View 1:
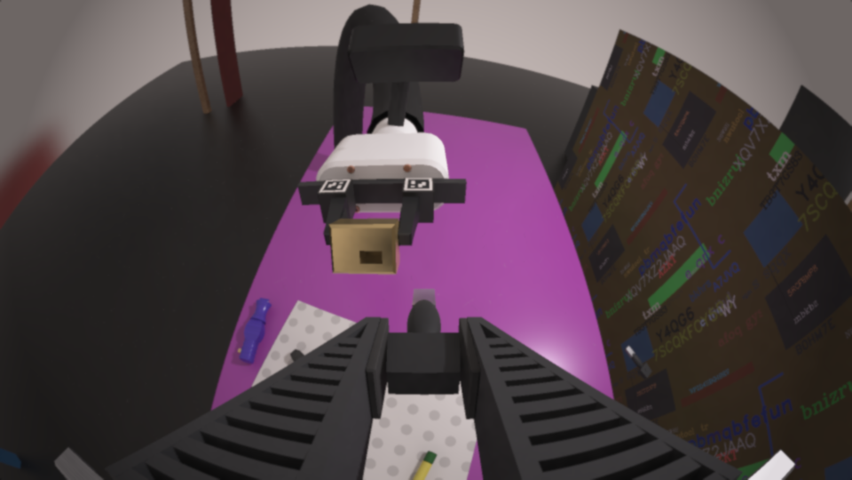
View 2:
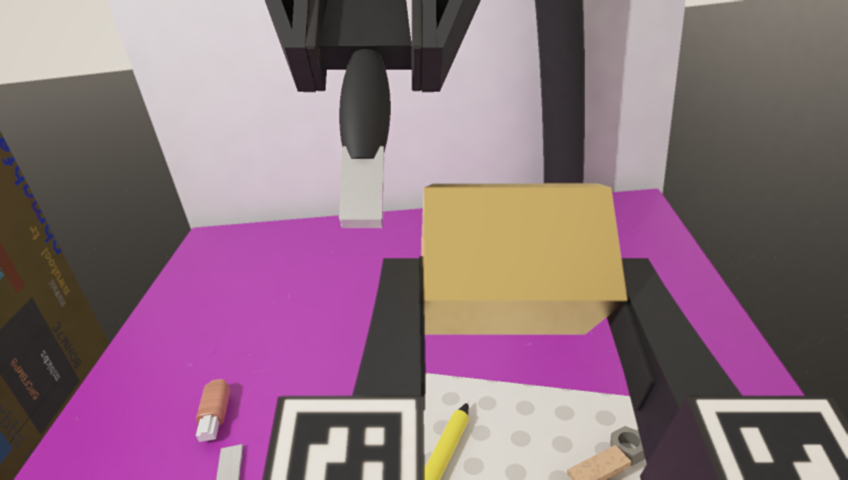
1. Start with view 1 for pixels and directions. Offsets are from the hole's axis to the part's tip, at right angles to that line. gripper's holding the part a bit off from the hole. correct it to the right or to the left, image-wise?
to the left

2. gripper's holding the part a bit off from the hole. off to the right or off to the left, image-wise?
to the right

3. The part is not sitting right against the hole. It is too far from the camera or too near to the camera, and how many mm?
Too far from the camera, by 7 mm.
